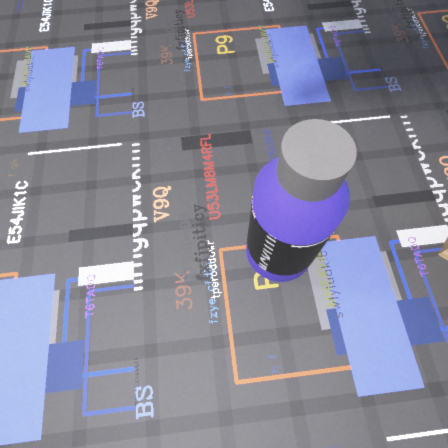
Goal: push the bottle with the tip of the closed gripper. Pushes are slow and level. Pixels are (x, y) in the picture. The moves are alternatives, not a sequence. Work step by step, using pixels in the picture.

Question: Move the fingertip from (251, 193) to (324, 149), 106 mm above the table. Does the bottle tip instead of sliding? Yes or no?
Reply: Center of mass: (291, 218)
The push is 106 mm up, and the edge of the base is 22 mm past the center of mass.
Tipping takes table friction over about 0.2, and most tables have more.
Answer: Yes

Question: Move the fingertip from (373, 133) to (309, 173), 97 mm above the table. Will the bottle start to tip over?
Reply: Center of mass: (291, 218)
The push is 97 mm up, and the edge of the base is 22 mm past the center of mass.
Tipping takes table friction over about 0.2, and most tables have more.
Answer: Yes

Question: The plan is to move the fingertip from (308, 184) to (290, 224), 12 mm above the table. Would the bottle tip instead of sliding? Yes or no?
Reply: Center of mass: (291, 218)
The push is 12 mm up, and the edge of the base is 22 mm past the center of mass.
Tipping takes table friction over about 1.8, and most tables have less.
Answer: No

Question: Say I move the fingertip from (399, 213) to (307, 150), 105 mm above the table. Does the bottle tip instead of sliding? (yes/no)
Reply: Center of mass: (291, 218)
The push is 105 mm up, and the edge of the base is 22 mm past the center of mass.
Tipping takes table friction over about 0.2, and most tables have more.
Answer: yes

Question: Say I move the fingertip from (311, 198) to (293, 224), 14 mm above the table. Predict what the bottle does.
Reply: Center of mass: (291, 218)
The push is 14 mm up, and the edge of the base is 22 mm past the center of mass.
Tipping takes table friction over about 1.6, and most tables have less.
Answer: It slides along, and stays upright.
